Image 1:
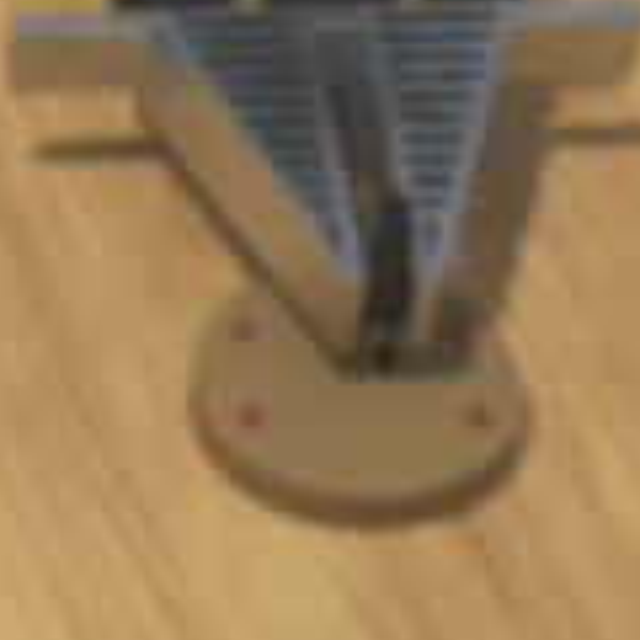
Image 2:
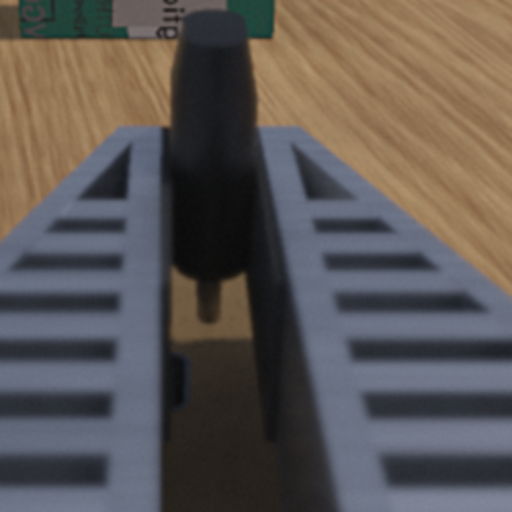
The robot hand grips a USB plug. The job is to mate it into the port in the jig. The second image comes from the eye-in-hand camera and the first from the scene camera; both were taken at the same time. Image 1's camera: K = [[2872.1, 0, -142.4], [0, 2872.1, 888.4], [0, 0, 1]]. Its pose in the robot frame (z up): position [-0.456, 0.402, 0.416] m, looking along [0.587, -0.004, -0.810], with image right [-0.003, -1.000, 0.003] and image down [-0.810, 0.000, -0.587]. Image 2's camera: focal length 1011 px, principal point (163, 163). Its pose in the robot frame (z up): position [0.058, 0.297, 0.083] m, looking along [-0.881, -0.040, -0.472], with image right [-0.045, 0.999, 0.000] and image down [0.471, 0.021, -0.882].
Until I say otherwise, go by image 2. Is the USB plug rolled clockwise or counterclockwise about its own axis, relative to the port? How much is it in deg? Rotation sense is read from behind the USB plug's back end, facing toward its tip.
3° counterclockwise

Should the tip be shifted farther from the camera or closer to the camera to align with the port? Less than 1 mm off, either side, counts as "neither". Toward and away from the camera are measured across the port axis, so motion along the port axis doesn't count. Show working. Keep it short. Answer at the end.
Image 2: tip at (207, 302), port at (172, 380)
Image 1: tip at (372, 332), port at (383, 354)
Let g be the gap along the axis, d the offset away from image 2's camera, and s the offset to the right in image 2
s ≈ 3.7 mm
In image 2 it looks 8.3 mm out along the axis: 0.76 g + 0.65 d - 0.01 s = 8.3
In image 1 it looks 4.0 mm out along the axis: 0.74 g - 0.65 d - 0.17 s = 4.0
Solving: g = 8.6 mm, d = 2.7 mm
Answer: Closer

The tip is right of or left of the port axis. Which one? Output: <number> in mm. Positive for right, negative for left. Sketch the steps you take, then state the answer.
Tip at (207, 302), port at (172, 380)
Gap along the axis ≈ 8.7 mm
Pushed straight in, it lands at (206, 365)
Its miss has a component of 33.6 px right
Scale that way ≈ 9.04 px/mm
Offset = 33.6 / 9.04 = 3.7 mm
Answer: 3.7
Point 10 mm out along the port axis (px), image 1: (390, 317)
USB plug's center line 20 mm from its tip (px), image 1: (388, 255)
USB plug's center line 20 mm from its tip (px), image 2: (212, 136)
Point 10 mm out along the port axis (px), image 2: (172, 306)
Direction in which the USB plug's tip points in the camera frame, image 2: [0.00, 0.88, 0.47]
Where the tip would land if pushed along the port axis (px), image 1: (366, 364)

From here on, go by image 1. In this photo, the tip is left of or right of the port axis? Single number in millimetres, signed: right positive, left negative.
-2.9

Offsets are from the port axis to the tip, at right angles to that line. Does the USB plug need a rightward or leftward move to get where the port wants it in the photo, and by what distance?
Rightward, 2.9 mm

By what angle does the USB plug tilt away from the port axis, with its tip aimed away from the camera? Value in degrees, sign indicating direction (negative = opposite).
0
